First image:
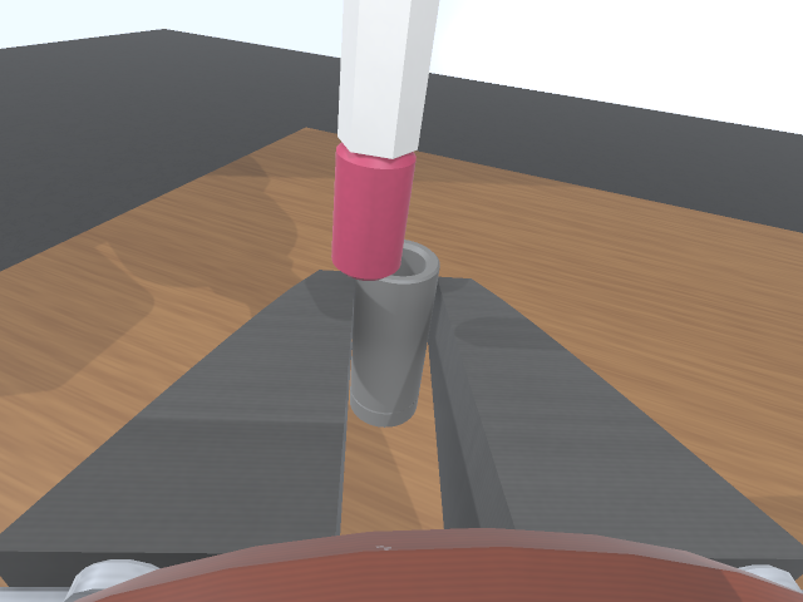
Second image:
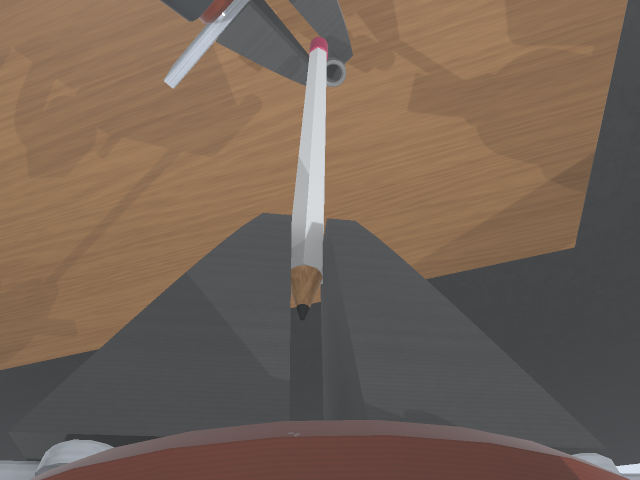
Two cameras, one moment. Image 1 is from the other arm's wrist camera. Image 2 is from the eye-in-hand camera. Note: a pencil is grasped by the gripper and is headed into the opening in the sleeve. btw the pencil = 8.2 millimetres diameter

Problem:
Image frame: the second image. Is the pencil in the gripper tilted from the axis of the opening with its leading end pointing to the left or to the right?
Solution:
Right

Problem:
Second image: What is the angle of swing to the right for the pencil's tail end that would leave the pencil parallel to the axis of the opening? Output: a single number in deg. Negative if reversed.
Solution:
2.3

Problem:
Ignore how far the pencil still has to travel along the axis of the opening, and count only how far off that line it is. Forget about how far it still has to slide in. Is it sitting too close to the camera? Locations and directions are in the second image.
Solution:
Yes

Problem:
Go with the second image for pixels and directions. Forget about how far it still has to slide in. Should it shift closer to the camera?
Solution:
No

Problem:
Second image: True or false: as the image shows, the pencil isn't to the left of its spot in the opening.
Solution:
False

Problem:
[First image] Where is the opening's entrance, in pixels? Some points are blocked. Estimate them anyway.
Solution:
(398, 258)

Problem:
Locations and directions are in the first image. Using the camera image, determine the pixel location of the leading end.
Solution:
(365, 266)

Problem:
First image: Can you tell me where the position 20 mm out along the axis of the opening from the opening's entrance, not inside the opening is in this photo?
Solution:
(411, 130)

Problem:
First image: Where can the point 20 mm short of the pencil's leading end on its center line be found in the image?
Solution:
(382, 88)

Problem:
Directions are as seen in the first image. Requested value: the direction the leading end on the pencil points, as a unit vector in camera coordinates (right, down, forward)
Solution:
[-0.12, 0.78, 0.61]

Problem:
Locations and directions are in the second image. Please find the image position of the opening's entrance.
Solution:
(332, 74)

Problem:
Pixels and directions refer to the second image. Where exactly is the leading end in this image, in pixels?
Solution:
(319, 45)

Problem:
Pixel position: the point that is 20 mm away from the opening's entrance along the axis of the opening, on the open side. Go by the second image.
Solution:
(334, 90)

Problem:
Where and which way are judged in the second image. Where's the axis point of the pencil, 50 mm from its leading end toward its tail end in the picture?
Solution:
(316, 91)

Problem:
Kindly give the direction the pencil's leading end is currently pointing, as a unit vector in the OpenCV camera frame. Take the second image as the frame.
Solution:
[0.02, -0.70, 0.72]

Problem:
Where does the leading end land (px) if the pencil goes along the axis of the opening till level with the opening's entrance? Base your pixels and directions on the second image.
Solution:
(318, 39)

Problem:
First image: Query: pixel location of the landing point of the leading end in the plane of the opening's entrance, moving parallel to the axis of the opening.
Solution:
(362, 323)

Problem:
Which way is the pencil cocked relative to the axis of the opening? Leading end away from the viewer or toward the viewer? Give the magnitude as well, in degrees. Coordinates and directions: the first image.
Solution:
Away, 1.4 degrees

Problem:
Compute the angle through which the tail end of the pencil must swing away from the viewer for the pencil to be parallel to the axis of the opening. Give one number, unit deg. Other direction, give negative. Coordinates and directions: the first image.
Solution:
1.4

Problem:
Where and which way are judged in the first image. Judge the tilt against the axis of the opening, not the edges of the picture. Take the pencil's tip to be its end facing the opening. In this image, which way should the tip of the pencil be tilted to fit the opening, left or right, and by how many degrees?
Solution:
Right, 1.8 degrees

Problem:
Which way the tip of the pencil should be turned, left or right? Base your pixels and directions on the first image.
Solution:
It should be turned to the right.
